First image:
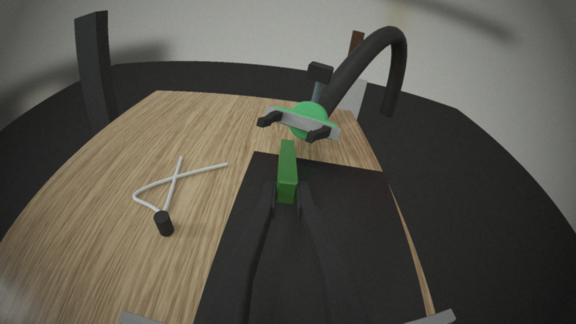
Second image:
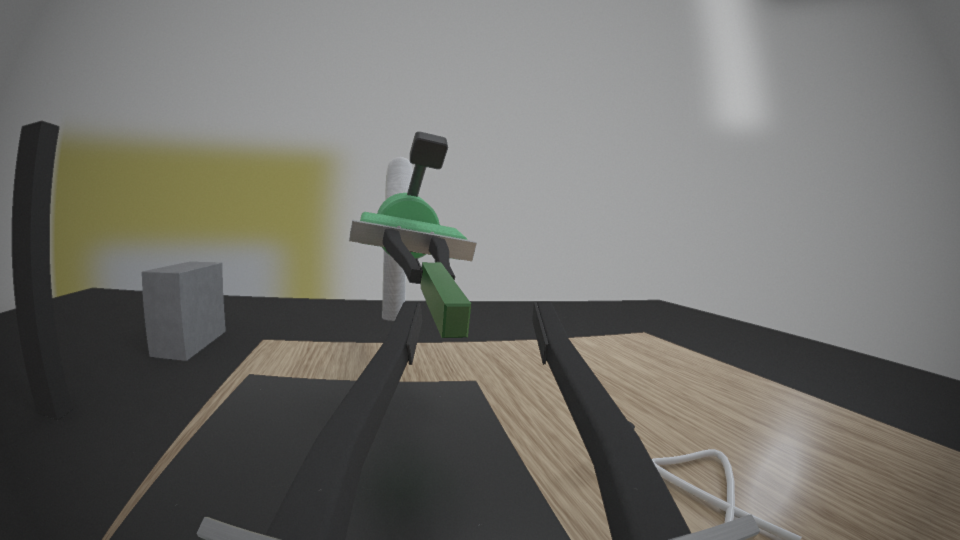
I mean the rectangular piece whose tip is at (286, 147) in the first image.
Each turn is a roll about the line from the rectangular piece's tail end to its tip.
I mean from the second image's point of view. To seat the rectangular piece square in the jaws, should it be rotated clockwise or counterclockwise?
clockwise
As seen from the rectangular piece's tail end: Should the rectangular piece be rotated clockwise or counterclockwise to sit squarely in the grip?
counterclockwise
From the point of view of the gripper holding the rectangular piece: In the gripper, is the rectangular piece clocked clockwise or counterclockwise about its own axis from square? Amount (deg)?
clockwise, 7°
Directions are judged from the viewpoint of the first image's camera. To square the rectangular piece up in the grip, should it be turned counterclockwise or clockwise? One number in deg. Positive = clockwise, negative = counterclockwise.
-7
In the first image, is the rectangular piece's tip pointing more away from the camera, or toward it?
away
